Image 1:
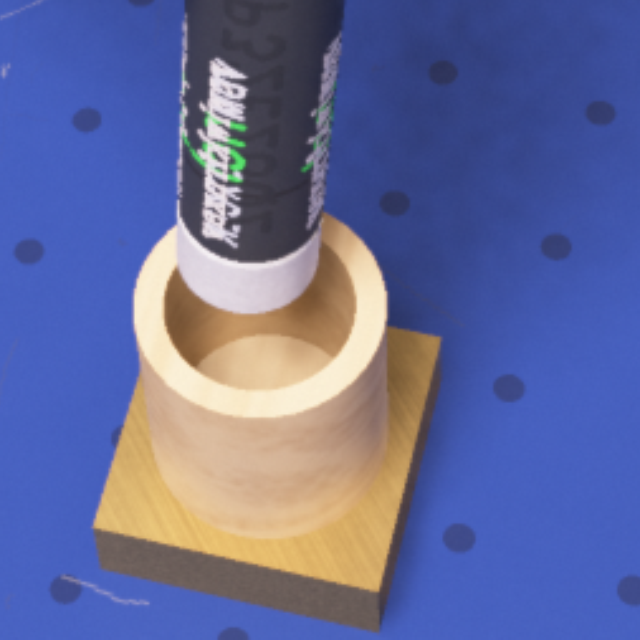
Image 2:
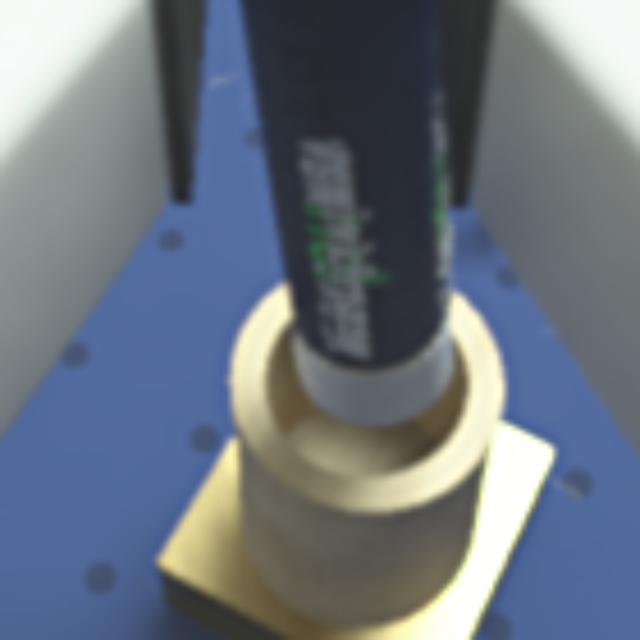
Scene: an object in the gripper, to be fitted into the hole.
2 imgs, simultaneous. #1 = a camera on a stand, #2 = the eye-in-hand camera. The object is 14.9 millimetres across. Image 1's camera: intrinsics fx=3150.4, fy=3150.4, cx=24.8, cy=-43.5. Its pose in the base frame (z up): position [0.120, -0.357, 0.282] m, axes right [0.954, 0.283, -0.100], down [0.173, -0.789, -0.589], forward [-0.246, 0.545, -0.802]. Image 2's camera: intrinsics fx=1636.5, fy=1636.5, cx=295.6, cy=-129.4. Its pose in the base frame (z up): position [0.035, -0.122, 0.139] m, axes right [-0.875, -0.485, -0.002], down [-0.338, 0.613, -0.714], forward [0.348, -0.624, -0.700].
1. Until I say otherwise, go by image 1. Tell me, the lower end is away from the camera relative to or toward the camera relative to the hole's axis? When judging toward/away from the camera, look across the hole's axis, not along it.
away

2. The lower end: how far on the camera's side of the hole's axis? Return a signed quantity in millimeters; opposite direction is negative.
-1.7

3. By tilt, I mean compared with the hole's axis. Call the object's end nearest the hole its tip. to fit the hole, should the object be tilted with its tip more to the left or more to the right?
right

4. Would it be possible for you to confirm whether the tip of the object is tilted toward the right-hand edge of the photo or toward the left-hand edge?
It is tilted toward the left-hand edge.

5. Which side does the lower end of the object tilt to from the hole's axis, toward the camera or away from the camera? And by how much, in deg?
toward, 1 deg

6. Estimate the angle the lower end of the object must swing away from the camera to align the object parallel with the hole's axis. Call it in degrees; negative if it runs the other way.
1
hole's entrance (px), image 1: x=259, y=305
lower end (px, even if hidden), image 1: x=246, y=256
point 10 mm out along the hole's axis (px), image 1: x=255, y=256
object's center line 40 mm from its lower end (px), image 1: x=262, y=33
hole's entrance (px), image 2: x=366, y=378
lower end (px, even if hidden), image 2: x=375, y=357
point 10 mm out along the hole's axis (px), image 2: x=369, y=325
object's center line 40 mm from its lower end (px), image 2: x=349, y=98
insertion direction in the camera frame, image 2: [0.00, 0.71, 0.70]
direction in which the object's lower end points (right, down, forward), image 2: [0.08, 0.71, 0.69]
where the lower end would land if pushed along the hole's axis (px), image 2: x=373, y=395
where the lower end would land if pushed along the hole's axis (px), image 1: x=249, y=292

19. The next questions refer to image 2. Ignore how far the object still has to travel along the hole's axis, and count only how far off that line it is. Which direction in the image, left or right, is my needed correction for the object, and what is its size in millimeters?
Left, 0.7 mm

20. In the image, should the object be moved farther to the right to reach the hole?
No
